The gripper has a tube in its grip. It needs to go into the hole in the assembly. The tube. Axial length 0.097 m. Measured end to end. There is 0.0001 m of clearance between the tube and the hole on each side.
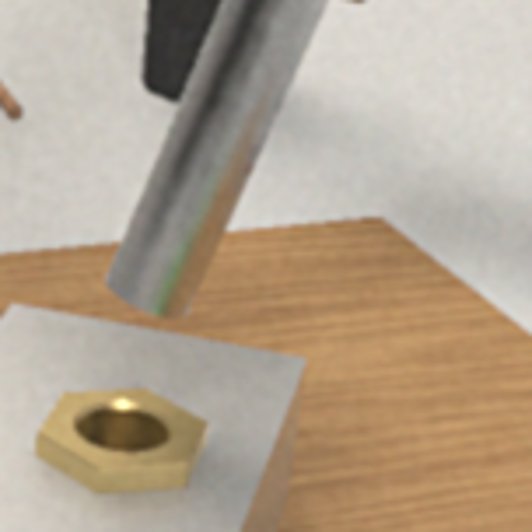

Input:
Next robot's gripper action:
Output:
Swing the tube's top 17° left and 4° closer to the camera, pivoting on its leading end. Move the tube 1.9 mm left and 10.9 mm closer to the camera. Then guide it straight in.

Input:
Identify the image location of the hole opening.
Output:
(123,426)

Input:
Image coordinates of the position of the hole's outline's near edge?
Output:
(121,449)

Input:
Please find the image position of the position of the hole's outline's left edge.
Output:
(77,421)

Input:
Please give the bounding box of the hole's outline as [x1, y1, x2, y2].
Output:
[77, 403, 169, 450]

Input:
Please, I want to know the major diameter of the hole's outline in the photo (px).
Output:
92

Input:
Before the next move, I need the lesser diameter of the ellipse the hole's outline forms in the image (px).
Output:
46

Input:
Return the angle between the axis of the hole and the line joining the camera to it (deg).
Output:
60

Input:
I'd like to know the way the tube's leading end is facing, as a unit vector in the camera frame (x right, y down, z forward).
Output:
[-0.33, 0.85, 0.42]

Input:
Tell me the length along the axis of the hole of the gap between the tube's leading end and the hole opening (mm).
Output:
17.3

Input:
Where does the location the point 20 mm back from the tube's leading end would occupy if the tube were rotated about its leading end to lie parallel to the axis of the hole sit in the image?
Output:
(158,174)

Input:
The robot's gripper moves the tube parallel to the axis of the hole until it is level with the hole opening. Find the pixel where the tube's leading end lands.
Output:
(138,393)

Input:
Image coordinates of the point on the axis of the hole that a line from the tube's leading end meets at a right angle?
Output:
(132,325)
